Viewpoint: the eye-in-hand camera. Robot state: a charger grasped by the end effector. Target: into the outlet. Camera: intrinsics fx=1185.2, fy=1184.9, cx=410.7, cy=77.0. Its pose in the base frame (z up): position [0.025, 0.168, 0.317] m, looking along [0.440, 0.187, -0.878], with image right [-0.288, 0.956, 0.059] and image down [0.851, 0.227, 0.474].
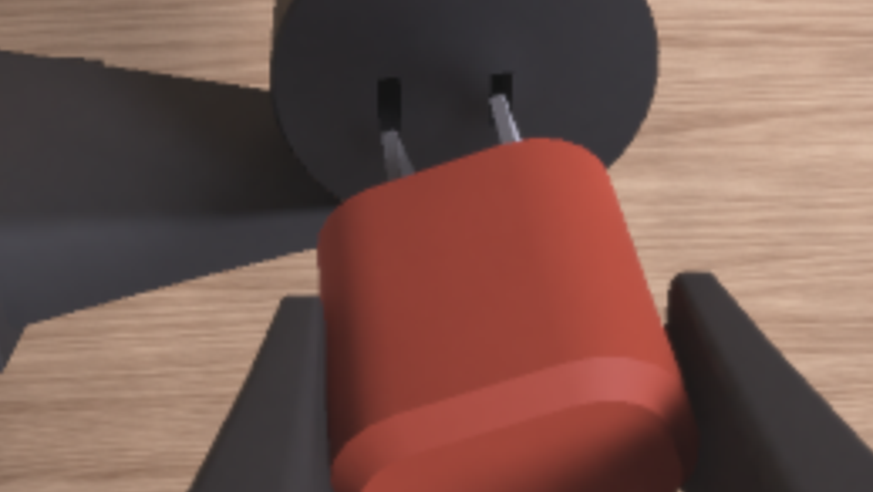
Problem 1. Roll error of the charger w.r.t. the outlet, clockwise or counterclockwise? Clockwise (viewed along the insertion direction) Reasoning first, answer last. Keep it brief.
Across its tip, its midline runs from (391, 151) to (509, 111)
Matched to the outlet, that would run from (387, 136) to (512, 127)
So it's rolled about 19° counterclockwise
Final answer: counterclockwise

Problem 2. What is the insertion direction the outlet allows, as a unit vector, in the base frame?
[-0.10, -0.03, -0.99]

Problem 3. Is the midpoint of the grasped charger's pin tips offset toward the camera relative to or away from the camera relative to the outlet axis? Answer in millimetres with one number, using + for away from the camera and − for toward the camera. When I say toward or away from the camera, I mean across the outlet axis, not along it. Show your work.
Tip at (450, 131), outlet at (445, 102)
Gap along the axis ≈ 2.8 mm
Pushed straight in, it lands at (448, 117)
Its miss has a component of 14.9 px away from the camera
Scale that way ≈ 7.08 px/mm
Offset = 14.9 / 7.08 = 2.1 mm
Final answer: 2.1

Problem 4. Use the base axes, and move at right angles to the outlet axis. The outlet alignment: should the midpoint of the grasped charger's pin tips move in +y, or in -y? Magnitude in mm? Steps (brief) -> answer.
Move right ≈ -0.1 mm, along [-0.41, 0.91, 0.02]
Move away from the camera ≈ -2.1 mm, along [0.91, 0.41, -0.10]
y: -0.1 × 0.91 + -2.1 × 0.41 = -1.0 mm
Final answer: -y, 1.0 mm

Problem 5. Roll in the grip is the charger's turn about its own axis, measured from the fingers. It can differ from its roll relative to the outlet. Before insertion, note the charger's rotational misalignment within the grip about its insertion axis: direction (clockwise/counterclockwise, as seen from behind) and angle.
Counterclockwise, 17°

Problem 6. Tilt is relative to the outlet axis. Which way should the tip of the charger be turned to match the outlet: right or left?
Right

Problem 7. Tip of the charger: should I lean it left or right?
Right.

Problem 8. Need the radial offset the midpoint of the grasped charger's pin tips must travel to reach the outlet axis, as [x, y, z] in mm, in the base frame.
[-1.9, -1.0, 0.2]

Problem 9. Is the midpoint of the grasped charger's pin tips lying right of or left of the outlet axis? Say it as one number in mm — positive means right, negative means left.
0.1

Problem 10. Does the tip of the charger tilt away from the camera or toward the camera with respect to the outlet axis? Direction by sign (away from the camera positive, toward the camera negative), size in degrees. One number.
-4

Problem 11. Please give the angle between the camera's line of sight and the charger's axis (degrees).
41°

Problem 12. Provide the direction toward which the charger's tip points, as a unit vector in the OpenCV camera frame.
[-0.11, -0.60, 0.79]

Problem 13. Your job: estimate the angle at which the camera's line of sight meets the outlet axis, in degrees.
36°

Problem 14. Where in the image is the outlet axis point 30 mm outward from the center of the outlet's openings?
(471, 289)

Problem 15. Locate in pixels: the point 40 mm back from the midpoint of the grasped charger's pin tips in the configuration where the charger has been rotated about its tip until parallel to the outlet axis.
(489, 414)

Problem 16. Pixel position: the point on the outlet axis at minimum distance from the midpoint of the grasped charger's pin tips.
(447, 117)
